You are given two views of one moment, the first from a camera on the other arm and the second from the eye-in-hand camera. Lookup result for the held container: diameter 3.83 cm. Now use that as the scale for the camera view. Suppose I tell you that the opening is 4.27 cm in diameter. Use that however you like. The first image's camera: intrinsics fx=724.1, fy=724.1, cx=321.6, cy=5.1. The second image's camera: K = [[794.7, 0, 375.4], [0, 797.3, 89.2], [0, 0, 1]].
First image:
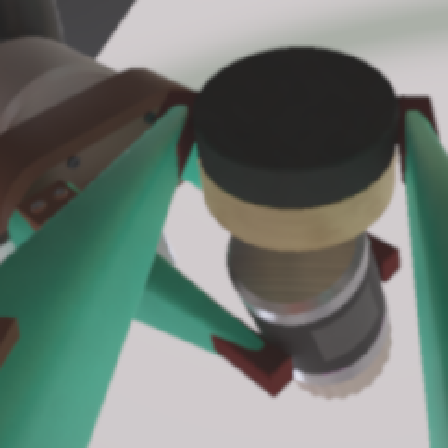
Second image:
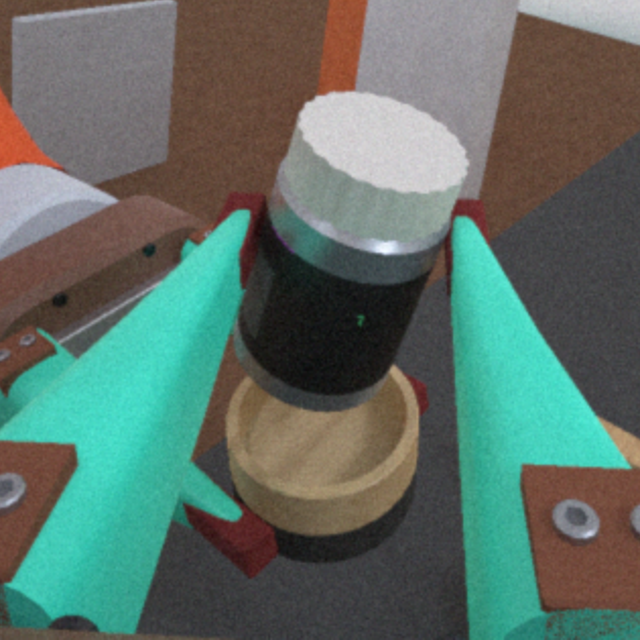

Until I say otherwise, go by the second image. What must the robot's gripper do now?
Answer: Tilt the held container's tail end 16° left and 3° away from the camera, pivoting on its leading end. Move the held container 2.2 mm right. Then slide it straight in.
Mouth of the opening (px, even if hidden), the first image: (299, 176)
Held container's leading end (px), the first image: (293, 240)
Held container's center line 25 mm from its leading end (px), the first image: (312, 285)
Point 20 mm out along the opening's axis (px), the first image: (301, 233)
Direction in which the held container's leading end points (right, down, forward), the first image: [-0.20, -0.73, -0.66]
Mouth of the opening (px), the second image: (322, 411)
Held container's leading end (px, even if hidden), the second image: (311, 350)
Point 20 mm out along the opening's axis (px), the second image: (320, 352)
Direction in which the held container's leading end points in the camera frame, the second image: [-0.28, 0.85, 0.45]
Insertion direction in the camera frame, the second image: [0.00, 0.90, 0.44]
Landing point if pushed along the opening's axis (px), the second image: (314, 415)
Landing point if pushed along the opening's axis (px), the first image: (289, 179)
